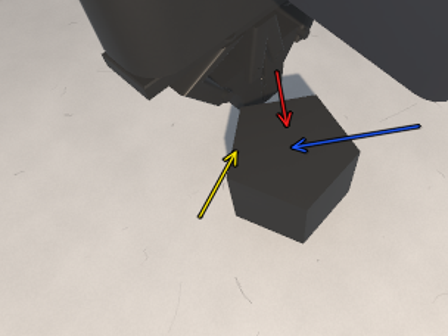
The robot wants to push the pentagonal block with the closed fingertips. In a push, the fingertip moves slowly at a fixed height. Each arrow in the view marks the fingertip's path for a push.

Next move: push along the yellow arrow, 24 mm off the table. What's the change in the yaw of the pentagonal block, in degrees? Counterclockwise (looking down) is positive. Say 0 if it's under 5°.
-38
